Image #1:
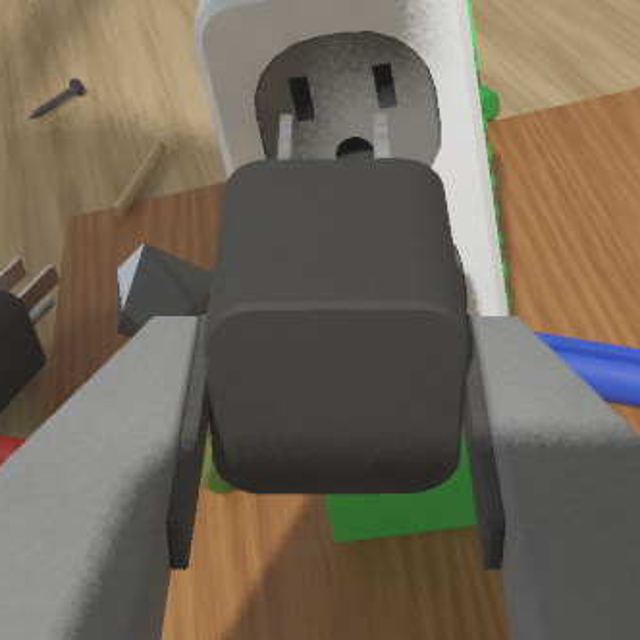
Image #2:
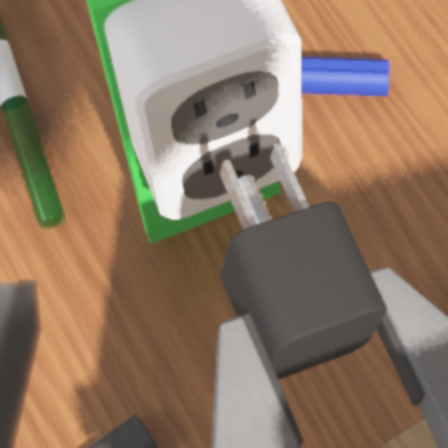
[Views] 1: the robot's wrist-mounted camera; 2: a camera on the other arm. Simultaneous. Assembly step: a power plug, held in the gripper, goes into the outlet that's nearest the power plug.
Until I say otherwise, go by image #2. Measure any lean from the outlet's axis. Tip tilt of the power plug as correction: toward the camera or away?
As correction, the tip should be tilted 1.7° away from the camera.

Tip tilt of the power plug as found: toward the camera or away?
As found, the tip is tilted 1.7° toward the camera.

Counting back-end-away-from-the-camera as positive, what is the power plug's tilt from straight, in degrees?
1.7 degrees

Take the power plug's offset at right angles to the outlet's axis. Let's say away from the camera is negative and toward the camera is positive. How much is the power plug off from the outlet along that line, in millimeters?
+4 mm

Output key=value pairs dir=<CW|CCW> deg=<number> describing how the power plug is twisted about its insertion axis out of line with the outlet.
dir=CW deg=9.9

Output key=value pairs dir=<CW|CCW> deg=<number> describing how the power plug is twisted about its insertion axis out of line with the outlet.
dir=CW deg=9.9

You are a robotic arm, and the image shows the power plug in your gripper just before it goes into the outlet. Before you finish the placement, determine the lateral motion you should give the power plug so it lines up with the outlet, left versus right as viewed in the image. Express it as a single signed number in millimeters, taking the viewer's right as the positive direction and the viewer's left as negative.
+1 mm

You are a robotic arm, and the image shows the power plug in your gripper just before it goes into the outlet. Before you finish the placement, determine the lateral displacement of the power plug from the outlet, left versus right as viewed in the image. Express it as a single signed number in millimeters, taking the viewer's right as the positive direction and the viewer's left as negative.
-1 mm

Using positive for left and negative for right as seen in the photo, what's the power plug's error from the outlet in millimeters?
+1 mm
